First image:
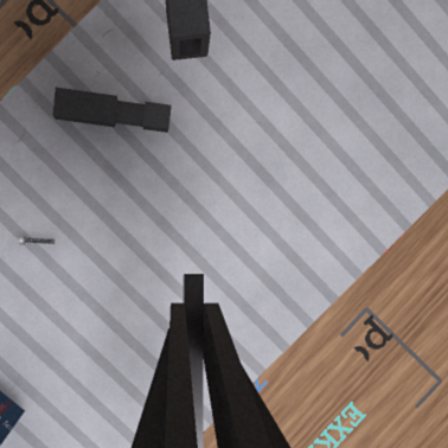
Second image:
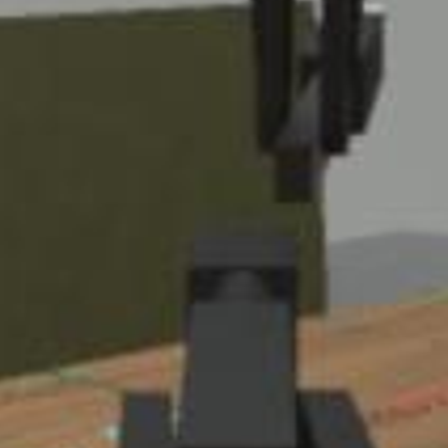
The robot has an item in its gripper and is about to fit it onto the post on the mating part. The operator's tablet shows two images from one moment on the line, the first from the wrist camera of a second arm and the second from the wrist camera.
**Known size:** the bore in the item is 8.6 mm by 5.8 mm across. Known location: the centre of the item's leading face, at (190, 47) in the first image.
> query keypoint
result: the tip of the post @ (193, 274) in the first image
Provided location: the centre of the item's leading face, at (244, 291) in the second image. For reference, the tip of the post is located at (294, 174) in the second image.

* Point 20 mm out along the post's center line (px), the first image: (193, 201)
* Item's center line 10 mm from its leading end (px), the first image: (186, 11)
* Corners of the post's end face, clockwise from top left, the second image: (274, 145), (313, 145), (313, 203), (275, 202)
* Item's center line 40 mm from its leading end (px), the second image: (239, 429)
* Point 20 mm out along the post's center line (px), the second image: (278, 208)
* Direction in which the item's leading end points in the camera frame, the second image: [0.04, -0.28, 0.96]
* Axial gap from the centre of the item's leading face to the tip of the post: 61.9 mm
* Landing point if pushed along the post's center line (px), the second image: (302, 164)
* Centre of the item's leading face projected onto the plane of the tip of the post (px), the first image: (189, 273)

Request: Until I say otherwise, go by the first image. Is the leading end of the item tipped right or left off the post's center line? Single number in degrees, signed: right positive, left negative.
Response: +7

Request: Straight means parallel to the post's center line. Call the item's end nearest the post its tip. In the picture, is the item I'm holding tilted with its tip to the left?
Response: No

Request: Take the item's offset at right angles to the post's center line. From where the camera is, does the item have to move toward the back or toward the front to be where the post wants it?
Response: back

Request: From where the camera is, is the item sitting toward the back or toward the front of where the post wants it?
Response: front

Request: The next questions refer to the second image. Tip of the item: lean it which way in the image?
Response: Right

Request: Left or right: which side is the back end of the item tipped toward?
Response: Right
